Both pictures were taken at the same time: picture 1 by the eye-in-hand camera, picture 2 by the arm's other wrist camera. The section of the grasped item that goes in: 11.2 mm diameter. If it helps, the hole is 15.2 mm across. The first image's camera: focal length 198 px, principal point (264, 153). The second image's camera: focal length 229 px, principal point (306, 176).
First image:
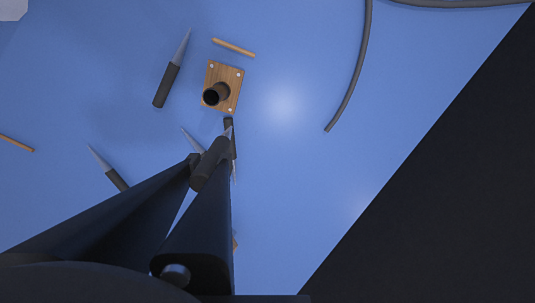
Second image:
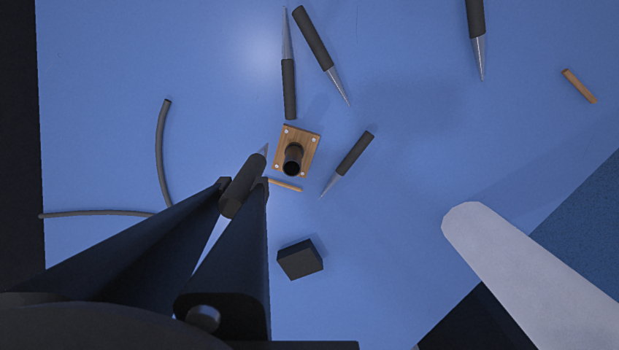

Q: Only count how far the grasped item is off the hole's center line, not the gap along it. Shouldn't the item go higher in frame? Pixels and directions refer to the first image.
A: Yes
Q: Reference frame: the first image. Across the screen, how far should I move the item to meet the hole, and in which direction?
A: 19.3 mm to the left
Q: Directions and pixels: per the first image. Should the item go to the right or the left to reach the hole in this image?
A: The left
